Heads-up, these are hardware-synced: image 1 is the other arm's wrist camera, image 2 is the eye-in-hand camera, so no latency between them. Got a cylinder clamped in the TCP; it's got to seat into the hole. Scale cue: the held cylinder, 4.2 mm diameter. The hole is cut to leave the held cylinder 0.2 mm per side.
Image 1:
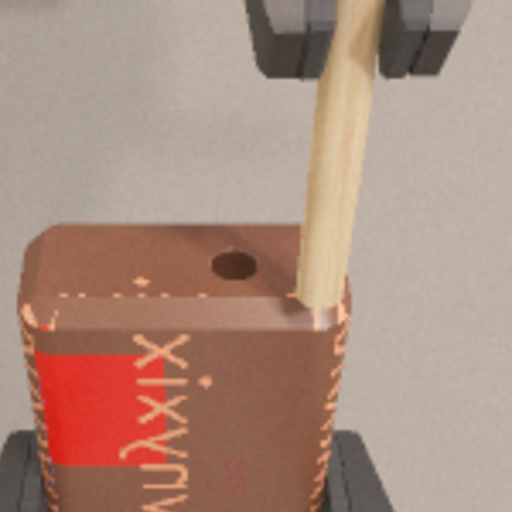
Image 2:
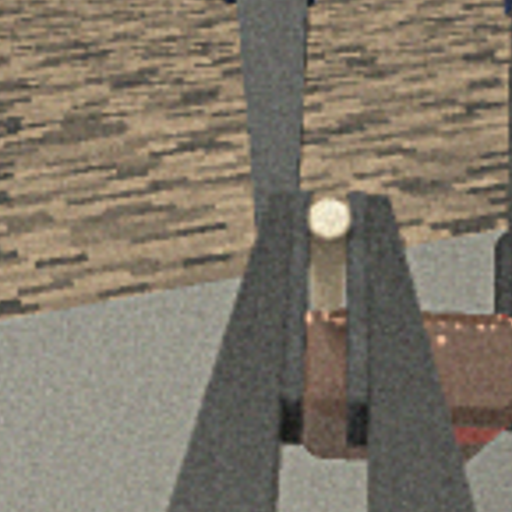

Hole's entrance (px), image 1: (234, 263)
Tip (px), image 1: (319, 293)
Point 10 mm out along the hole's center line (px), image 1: (238, 174)
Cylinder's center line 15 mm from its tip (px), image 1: (337, 146)
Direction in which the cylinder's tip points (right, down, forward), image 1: [0.00, 0.66, 0.76]
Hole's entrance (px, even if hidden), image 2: (377, 355)
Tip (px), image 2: (327, 298)
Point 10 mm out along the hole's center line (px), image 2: (381, 339)
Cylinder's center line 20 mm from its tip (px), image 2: (328, 256)
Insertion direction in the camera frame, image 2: [0.00, 0.31, 0.95]
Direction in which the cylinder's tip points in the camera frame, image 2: [0.00, 0.31, 0.95]
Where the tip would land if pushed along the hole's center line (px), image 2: (327, 302)
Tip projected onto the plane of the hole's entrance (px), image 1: (316, 313)
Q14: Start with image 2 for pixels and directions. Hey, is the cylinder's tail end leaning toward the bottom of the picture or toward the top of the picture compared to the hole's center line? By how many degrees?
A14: 0 degrees
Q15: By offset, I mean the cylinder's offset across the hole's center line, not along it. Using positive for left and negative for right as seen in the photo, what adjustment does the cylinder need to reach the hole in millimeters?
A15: -7 mm
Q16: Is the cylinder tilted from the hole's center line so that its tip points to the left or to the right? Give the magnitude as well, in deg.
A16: 0 degrees
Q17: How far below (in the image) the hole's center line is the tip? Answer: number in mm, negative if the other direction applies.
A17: -8
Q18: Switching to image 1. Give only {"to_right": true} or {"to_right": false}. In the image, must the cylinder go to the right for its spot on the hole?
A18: {"to_right": false}
